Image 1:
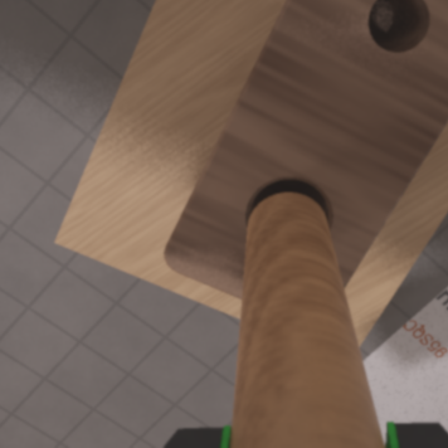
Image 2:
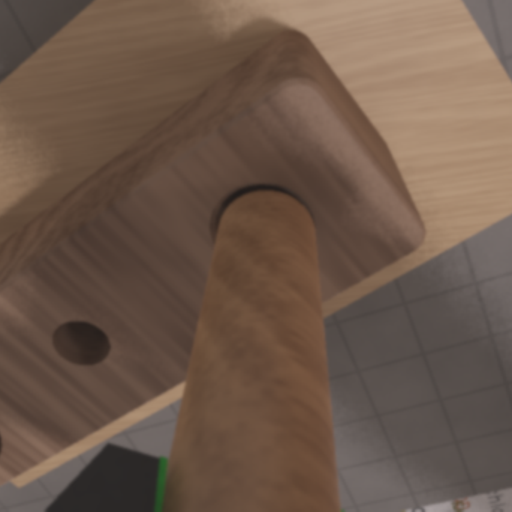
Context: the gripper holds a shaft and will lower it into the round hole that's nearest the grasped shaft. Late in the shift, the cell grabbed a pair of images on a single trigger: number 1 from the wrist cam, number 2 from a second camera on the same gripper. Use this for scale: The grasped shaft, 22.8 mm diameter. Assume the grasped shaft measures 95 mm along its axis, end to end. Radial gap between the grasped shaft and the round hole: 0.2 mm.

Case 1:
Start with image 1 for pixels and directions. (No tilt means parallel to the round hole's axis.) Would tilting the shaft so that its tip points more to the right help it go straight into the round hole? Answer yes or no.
yes

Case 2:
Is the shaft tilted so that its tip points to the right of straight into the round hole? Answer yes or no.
no

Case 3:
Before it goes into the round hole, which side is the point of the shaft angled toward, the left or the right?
It's angled toward the left.

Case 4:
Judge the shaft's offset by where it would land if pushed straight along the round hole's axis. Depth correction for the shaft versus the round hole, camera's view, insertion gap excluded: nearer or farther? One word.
nearer

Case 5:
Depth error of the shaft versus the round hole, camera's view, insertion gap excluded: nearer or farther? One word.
farther
